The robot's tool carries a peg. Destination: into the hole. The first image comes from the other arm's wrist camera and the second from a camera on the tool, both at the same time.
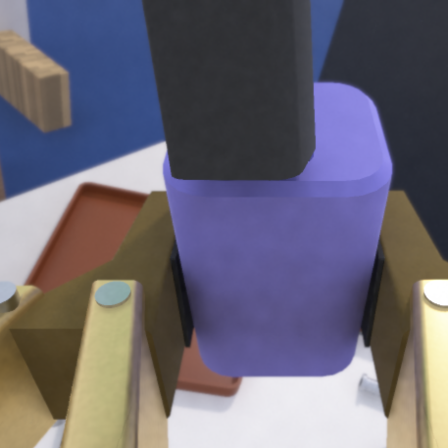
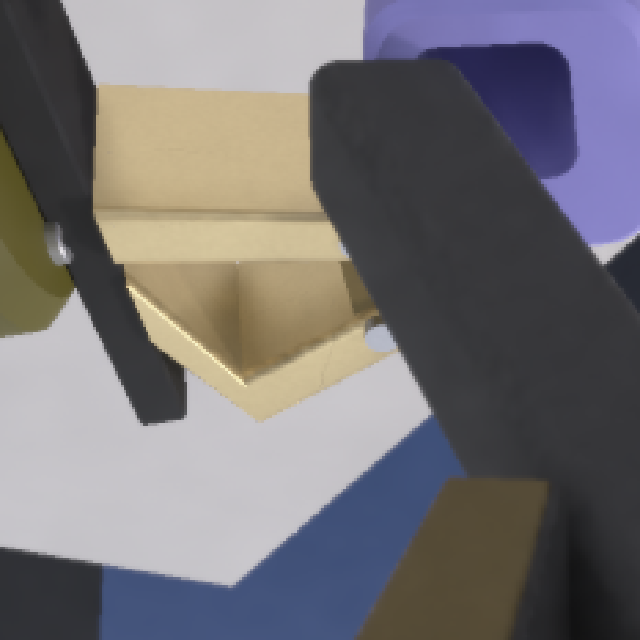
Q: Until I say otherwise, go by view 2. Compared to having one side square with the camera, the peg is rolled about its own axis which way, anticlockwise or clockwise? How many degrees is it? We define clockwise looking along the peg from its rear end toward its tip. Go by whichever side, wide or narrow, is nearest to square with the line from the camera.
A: clockwise, 30°

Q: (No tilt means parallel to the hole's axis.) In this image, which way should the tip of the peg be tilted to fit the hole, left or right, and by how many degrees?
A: Right, 18 degrees

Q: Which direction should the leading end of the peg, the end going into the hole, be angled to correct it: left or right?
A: right

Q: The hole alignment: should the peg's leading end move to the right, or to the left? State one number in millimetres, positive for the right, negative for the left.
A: 10.7

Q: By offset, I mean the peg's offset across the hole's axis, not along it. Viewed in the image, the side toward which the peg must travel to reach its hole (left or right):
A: Right

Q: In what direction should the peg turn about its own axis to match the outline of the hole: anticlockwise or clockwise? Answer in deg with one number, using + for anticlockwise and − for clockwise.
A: 12

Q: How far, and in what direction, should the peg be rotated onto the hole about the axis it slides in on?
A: 12 degrees counterclockwise

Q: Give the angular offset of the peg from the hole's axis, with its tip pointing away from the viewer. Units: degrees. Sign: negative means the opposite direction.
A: 7

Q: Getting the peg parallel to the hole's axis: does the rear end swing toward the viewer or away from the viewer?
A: away

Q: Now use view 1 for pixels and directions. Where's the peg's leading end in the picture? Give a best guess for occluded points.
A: (247, 159)

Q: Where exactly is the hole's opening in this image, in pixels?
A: (256, 133)

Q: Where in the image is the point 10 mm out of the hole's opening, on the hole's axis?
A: (254, 65)

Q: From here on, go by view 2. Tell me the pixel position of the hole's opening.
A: (496, 115)

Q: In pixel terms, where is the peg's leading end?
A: (387, 133)

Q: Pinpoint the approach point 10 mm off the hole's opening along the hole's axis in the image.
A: (499, 174)

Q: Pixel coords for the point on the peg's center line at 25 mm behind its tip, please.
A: (471, 267)

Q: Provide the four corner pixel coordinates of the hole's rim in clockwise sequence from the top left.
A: (404, 48), (567, 40), (580, 176), (431, 185)

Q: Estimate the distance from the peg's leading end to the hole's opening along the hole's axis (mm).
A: 3.2 mm

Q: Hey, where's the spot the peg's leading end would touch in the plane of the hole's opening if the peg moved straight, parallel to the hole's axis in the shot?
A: (388, 115)

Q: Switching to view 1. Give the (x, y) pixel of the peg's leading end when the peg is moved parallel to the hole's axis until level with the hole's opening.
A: (248, 180)
